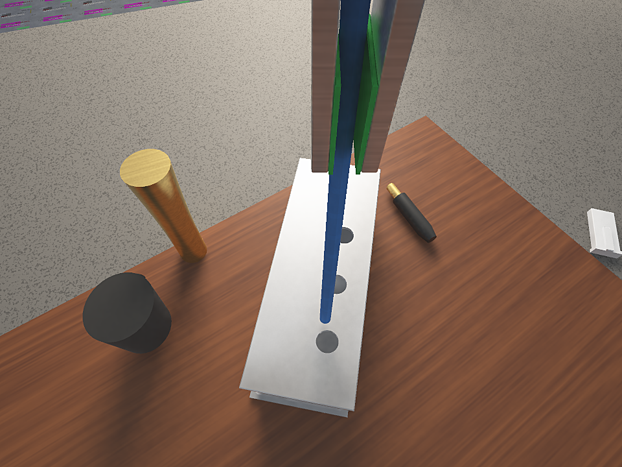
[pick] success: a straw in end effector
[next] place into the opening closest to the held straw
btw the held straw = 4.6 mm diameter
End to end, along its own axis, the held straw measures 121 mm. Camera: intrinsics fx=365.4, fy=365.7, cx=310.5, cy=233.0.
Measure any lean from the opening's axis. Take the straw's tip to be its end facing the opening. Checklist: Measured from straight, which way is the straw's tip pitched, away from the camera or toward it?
The tip is pitched 6° toward the camera.
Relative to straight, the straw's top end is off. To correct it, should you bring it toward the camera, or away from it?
toward
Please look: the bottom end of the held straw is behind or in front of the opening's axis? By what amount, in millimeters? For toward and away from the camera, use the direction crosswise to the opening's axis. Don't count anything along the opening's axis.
6.9 mm behind
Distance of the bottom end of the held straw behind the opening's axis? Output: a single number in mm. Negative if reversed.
6.9
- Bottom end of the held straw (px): [325, 318]
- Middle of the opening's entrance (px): [327, 341]
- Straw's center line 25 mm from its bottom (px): [327, 289]
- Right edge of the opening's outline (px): [338, 343]
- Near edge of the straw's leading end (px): [324, 323]
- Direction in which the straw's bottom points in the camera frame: [-0.01, 0.60, 0.80]
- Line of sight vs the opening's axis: 15°
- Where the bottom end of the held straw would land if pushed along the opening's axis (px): [324, 324]
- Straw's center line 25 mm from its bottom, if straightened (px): [327, 296]
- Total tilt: 6°
